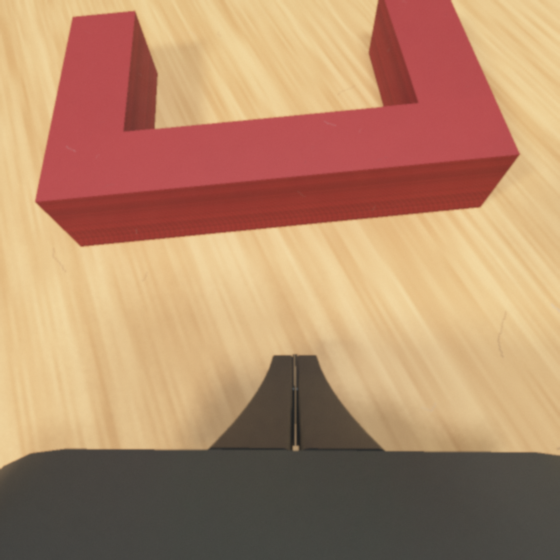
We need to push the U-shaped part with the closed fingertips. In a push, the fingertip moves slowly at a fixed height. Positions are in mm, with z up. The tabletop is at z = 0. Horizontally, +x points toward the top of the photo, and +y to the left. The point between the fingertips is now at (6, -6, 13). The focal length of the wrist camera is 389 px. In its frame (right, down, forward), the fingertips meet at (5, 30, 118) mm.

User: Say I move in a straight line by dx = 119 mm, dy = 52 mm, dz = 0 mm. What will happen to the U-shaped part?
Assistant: It slides, and turns clockwise by about 35° (seen from above).

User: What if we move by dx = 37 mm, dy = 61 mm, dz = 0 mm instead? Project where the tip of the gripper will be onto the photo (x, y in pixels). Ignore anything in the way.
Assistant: (118, 271)
